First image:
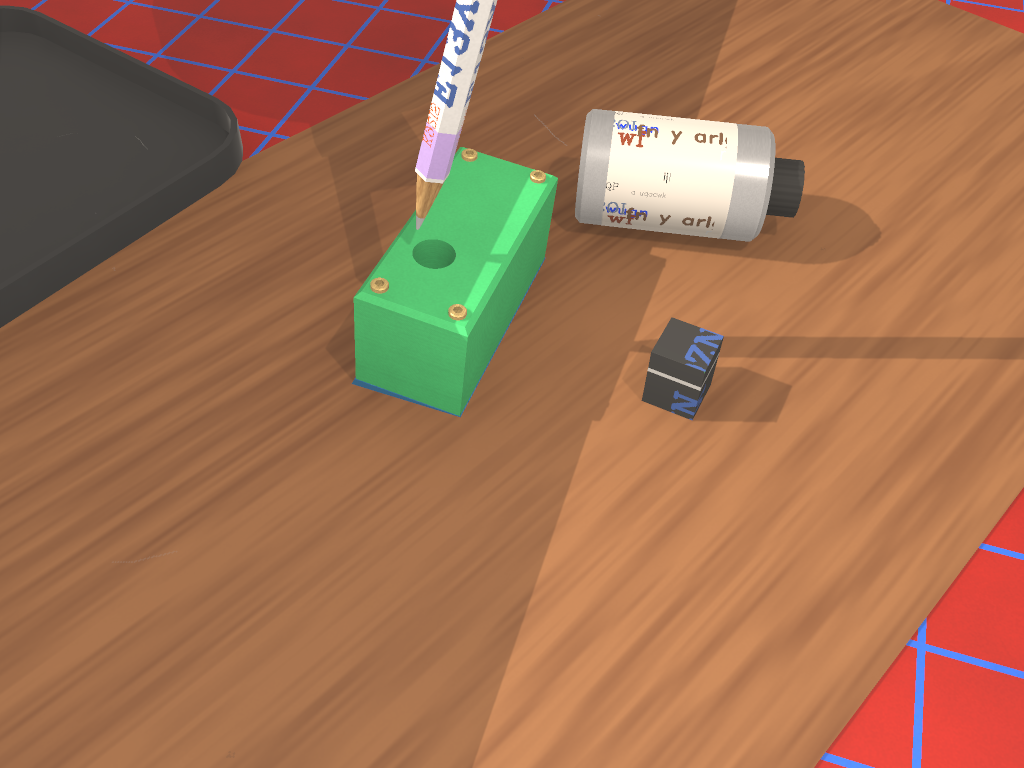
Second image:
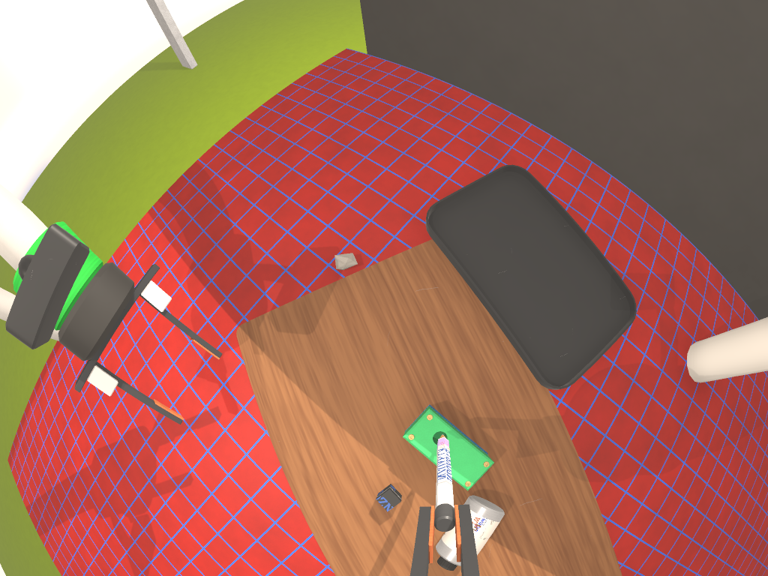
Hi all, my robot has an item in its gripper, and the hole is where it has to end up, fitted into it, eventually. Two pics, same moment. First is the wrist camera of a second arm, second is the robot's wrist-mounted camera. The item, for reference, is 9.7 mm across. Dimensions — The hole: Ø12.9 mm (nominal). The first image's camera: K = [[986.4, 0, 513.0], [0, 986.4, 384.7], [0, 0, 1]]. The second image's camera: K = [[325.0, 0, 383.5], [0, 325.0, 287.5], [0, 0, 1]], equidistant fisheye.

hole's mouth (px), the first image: (434, 253)
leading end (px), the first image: (417, 228)
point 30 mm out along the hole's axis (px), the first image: (438, 172)
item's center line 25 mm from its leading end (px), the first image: (435, 158)
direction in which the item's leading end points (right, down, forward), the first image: [-0.27, 0.65, 0.71]
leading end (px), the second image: (442, 434)
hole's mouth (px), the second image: (440, 438)
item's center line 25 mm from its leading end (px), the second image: (443, 444)
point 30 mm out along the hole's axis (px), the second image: (441, 444)
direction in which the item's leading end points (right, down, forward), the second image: [0.16, 0.12, 0.98]
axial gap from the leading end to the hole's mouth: 9.5 mm
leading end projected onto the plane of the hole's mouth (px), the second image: (442, 432)
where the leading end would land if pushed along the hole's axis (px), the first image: (416, 253)

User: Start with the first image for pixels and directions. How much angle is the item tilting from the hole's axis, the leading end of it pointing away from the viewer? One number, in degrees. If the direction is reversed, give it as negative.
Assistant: -1

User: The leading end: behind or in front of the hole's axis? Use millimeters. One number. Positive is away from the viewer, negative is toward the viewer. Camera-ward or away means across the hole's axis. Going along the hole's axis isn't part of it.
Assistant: -0.1

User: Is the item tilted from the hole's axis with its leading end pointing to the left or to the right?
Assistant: left

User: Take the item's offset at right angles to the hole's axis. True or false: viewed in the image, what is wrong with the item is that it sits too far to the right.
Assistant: False

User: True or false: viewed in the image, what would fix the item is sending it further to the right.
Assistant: True

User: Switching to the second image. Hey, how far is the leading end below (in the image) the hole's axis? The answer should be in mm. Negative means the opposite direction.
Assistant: -4.9

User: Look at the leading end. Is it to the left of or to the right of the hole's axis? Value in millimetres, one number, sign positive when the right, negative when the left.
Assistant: +1.7

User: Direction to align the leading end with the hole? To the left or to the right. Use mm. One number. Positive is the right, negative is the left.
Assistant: -1.7
